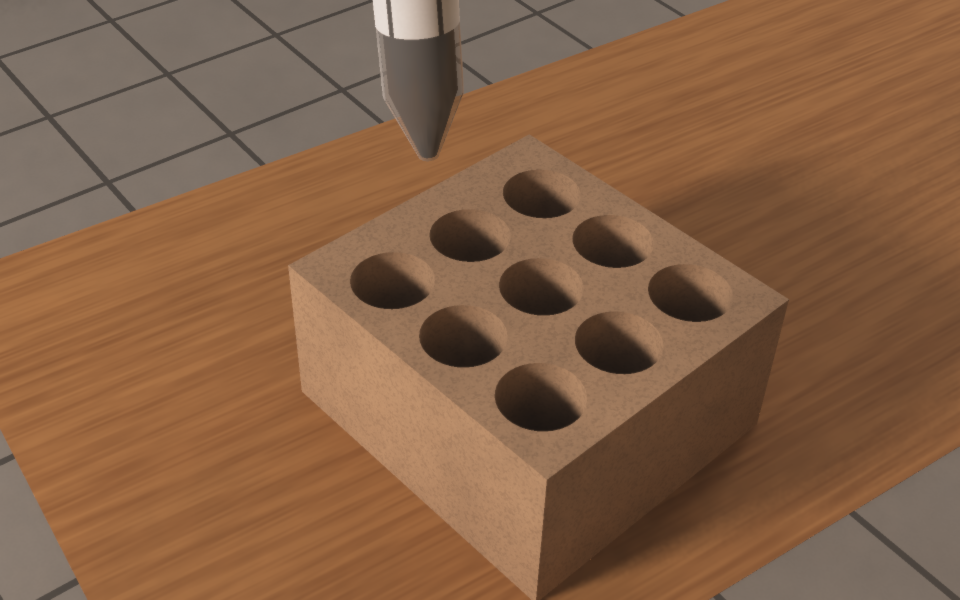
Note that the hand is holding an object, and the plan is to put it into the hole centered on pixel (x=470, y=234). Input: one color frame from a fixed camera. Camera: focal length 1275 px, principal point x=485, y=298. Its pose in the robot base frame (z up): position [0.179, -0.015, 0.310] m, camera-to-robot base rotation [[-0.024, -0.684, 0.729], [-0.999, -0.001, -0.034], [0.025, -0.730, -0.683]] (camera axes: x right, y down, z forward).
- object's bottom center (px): x=428, y=156
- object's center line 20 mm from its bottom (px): x=423, y=98
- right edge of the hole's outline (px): x=510, y=235
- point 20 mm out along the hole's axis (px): x=471, y=187
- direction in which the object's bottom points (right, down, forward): [0.05, 0.81, 0.59]
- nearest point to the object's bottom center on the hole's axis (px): x=472, y=145
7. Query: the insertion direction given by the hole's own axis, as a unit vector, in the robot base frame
[0.00, 0.00, -1.00]
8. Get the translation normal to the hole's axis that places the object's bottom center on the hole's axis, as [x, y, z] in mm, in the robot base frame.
[5.9, -13.5, 0.0]
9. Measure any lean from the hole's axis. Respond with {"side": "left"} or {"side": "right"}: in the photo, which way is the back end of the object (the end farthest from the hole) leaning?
{"side": "left"}
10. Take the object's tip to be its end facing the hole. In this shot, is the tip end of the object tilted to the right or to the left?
It's tilted to the right.
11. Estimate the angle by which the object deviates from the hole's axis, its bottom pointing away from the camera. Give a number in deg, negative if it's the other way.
-7
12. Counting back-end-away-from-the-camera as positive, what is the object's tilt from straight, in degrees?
7 degrees
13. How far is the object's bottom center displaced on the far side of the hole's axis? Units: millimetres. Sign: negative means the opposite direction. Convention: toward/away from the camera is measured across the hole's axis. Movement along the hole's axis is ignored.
-6.1
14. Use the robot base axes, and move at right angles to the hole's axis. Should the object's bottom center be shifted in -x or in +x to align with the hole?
+x
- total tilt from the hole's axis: 8°
